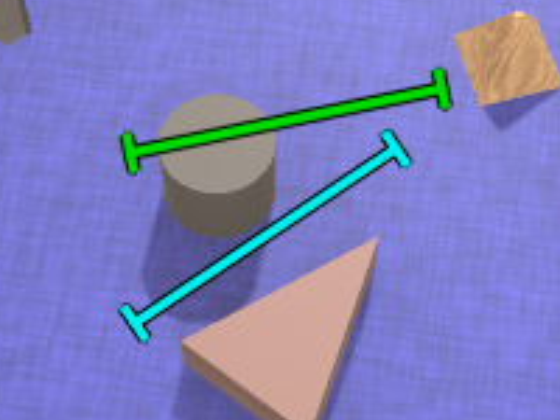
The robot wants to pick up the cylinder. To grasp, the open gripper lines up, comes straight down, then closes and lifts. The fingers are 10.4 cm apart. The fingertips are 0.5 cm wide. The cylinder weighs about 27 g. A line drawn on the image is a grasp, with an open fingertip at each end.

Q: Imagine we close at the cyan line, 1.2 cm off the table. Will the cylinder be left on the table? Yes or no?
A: Yes
